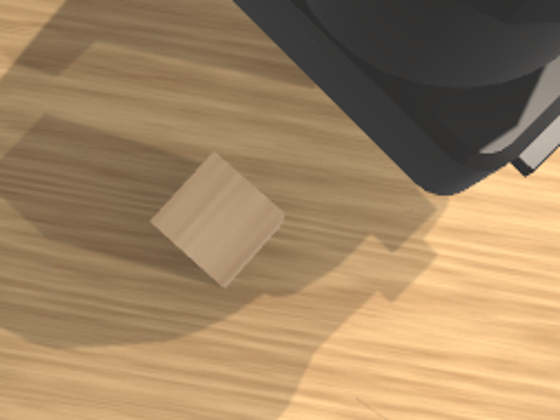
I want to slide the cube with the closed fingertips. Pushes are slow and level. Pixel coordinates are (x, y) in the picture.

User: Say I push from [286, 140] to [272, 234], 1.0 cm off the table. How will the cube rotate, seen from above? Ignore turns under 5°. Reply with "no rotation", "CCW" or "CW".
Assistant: CW

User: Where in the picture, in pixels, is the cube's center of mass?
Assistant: [219, 222]
